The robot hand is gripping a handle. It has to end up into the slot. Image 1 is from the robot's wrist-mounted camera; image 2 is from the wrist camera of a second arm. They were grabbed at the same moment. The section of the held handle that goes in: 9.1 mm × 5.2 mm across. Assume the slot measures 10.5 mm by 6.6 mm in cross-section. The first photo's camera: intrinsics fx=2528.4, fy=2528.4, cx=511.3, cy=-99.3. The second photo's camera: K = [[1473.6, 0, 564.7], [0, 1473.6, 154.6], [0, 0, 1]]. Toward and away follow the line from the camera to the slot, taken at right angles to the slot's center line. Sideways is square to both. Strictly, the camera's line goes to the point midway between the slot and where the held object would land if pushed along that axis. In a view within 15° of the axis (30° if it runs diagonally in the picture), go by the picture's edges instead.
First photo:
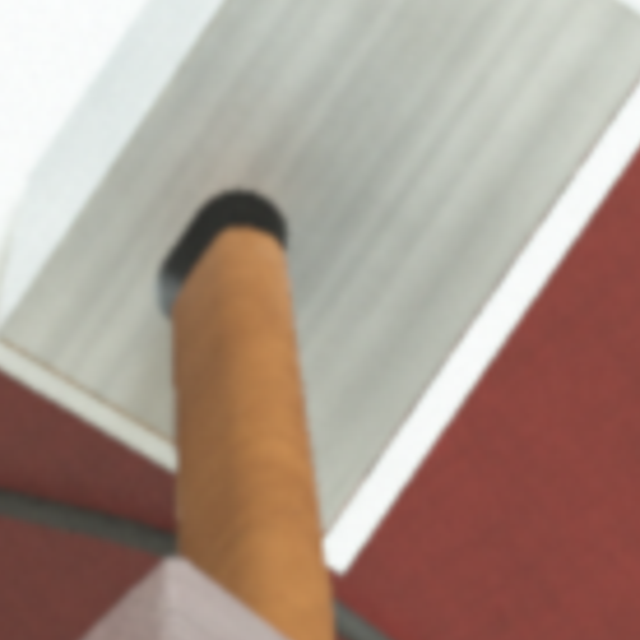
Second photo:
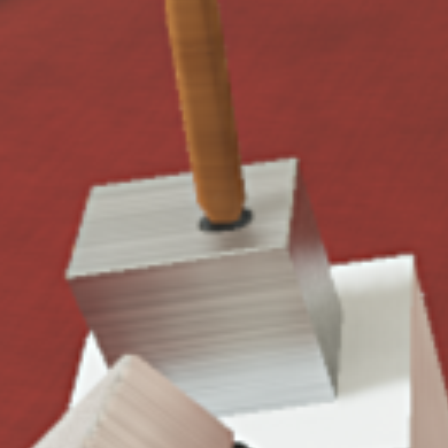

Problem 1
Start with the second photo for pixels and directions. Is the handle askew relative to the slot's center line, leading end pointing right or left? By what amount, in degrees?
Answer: left, 8°
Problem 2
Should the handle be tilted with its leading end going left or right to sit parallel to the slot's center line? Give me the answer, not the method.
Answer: right
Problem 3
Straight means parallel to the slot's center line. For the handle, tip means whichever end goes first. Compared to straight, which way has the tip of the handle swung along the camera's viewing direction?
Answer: Toward the camera
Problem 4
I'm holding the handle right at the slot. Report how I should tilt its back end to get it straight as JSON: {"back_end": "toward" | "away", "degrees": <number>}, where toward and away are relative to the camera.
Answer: {"back_end": "toward", "degrees": 3}
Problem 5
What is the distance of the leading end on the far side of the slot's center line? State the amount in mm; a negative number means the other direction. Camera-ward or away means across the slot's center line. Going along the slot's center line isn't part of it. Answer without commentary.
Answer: 0
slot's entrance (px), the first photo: [221, 262]
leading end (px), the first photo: [226, 264]
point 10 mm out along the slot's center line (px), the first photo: [225, 308]
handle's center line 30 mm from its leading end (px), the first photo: [246, 505]
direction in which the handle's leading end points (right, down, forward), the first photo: [-0.14, -0.30, 0.94]
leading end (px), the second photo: [224, 217]
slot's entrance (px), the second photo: [226, 220]
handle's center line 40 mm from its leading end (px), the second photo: [195, 27]
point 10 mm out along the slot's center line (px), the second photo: [211, 179]
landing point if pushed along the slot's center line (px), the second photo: [225, 219]
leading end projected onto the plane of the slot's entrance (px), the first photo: [226, 262]
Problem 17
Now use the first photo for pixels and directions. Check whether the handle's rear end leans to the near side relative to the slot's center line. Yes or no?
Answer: no
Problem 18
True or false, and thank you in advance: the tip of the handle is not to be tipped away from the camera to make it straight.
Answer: False
